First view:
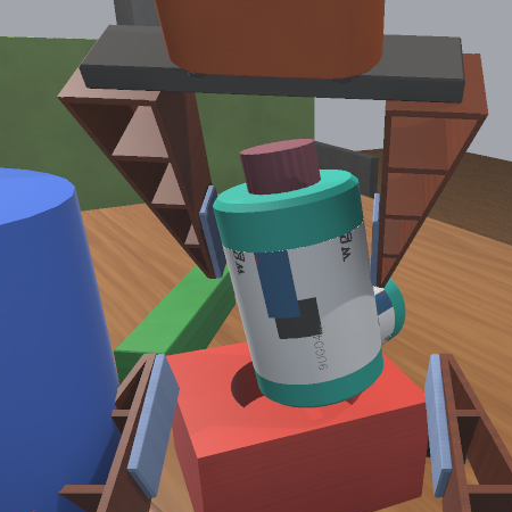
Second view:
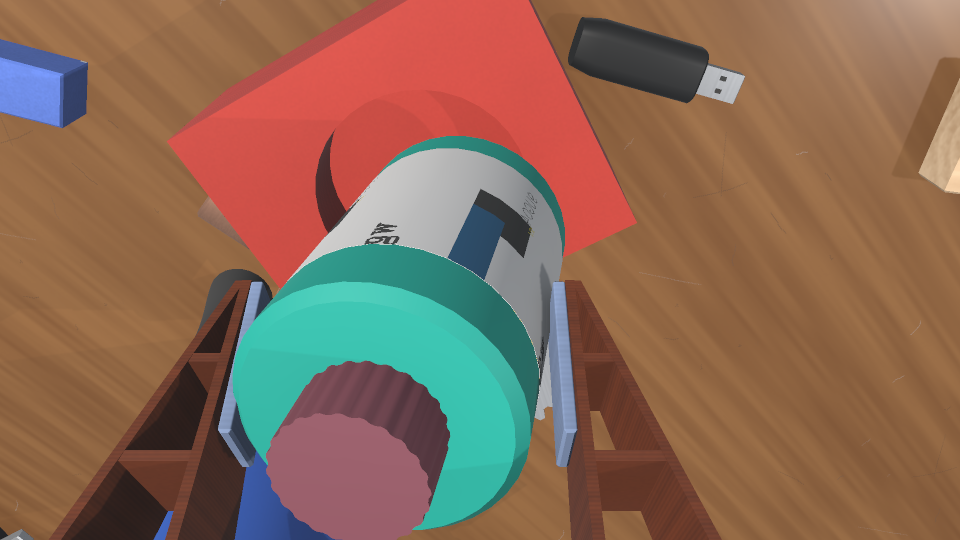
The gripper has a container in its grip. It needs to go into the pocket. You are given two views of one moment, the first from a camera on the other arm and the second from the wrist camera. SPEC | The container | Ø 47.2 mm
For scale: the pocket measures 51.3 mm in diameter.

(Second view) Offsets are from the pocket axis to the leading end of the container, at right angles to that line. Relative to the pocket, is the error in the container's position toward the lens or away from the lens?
Away from the lens
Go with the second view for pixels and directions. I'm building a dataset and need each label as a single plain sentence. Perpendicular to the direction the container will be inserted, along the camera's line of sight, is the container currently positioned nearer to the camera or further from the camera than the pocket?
It is positioned further from the camera.
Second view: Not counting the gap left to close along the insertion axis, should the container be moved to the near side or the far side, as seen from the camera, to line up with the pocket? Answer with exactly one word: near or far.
near
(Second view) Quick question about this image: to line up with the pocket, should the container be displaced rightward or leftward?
It should be displaced leftward.
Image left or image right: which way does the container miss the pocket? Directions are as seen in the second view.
Image right
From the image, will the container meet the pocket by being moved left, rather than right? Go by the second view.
Yes
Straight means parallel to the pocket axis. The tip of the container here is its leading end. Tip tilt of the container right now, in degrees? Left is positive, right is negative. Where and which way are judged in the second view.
-10°
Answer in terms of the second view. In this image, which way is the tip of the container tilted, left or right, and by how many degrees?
Right, 10 degrees
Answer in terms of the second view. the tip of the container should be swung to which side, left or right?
left
